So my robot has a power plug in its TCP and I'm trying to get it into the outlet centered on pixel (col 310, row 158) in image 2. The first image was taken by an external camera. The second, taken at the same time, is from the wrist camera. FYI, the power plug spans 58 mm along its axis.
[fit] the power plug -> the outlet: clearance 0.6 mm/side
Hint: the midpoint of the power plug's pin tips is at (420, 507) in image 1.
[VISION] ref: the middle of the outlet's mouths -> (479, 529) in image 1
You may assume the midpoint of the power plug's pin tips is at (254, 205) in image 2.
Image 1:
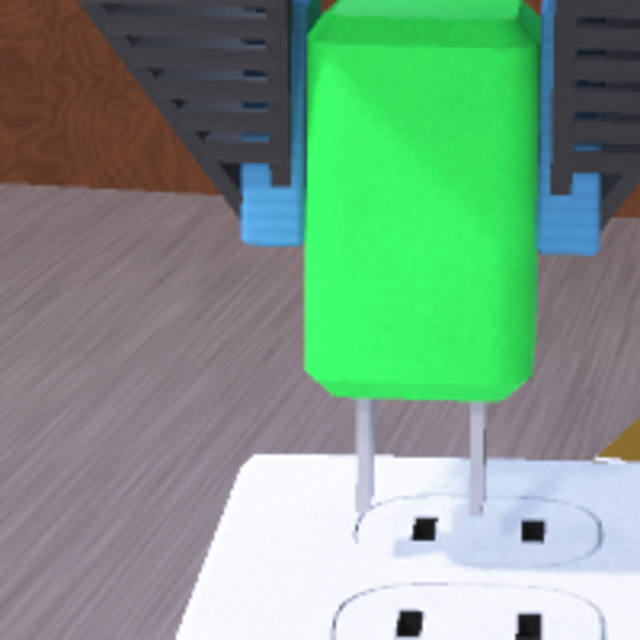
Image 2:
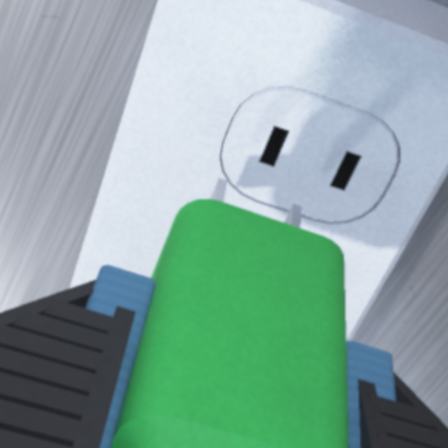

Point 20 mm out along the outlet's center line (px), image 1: (482, 366)
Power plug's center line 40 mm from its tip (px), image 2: (227, 395)
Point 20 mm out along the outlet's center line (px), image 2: (307, 232)
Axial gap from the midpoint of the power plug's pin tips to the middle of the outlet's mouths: 5.8 mm
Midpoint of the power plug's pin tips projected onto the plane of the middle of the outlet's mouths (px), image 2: (256, 186)
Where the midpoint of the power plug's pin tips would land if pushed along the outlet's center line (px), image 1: (420, 555)

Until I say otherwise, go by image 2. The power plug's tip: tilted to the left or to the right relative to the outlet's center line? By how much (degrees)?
0 degrees

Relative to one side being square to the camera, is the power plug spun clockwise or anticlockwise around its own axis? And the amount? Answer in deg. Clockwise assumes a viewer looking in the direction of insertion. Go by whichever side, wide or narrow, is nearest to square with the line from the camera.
Clockwise, 14 degrees

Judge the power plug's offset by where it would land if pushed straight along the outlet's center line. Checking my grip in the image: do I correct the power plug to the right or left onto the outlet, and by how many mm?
Right, 8.5 mm

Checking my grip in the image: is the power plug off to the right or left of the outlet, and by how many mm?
Left, 8.5 mm

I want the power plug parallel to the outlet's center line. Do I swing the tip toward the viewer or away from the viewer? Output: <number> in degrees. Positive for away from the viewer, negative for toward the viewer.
0

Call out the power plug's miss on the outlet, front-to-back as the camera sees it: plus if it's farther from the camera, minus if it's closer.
+6.3 mm

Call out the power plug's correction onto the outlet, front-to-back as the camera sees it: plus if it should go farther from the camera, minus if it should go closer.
-6.3 mm
